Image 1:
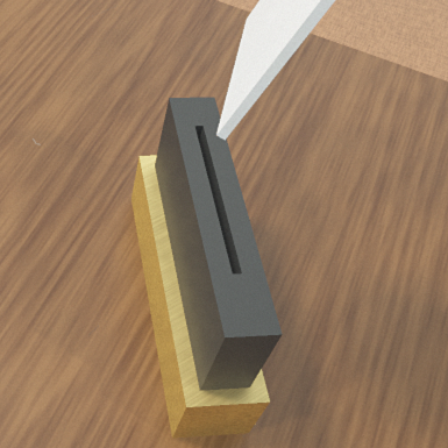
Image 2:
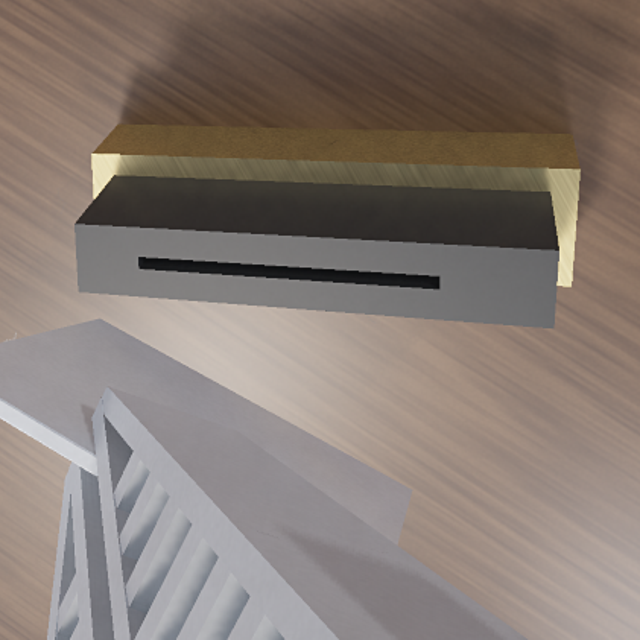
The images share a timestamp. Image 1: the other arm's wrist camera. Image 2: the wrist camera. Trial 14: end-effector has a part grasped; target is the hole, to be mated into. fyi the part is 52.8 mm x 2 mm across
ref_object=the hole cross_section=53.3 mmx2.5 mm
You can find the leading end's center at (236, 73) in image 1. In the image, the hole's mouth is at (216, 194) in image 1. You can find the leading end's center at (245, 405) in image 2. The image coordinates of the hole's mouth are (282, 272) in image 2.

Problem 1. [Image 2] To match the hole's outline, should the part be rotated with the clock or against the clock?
against
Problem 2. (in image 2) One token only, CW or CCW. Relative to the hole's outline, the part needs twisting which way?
CCW
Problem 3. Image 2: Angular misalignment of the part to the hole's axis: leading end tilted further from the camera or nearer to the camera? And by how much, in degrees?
19 degrees further
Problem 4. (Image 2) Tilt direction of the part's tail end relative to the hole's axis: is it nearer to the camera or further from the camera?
nearer
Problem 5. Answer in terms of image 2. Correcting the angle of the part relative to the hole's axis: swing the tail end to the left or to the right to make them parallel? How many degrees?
7 degrees right
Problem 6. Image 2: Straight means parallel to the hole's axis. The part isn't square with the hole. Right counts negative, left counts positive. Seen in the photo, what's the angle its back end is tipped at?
7°
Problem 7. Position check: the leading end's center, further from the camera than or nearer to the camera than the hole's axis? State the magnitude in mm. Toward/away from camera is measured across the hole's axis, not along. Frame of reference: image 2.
4.7 mm further
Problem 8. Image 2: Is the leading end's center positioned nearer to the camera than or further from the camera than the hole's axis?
further
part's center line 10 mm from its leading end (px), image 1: (262, 38)
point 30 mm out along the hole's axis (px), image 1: (244, 112)
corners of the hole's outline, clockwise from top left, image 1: (194, 125), (203, 125), (242, 273), (232, 274)
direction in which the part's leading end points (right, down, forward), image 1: [-0.40, 0.55, 0.73]
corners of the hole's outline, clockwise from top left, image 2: (138, 256), (440, 276), (439, 289), (138, 269)
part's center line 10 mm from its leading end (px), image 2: (233, 414)
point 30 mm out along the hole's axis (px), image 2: (257, 343)
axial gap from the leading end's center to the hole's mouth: 41.9 mm
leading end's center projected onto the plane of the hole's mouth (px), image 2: (282, 297)
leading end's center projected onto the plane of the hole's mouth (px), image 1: (199, 194)
